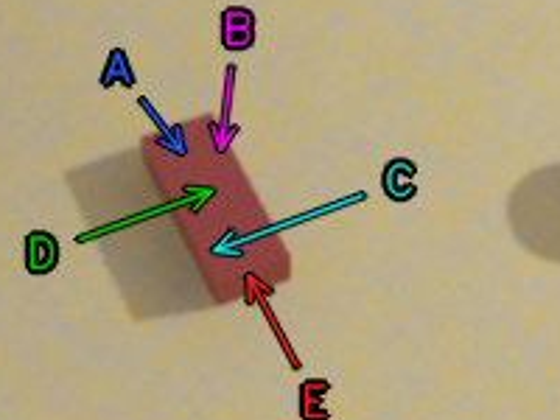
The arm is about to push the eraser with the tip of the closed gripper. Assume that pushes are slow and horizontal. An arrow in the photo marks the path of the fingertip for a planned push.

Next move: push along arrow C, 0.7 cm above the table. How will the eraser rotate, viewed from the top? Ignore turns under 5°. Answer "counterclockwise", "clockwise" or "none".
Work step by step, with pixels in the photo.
The push goes from (362, 195) to (214, 250).
In the photo, it goes mostly left.
The center of mass is at (214, 207).
The push's line passes below the center of mass.
Pushing left, below the center of mass, turns it clockwise.
Answer: clockwise
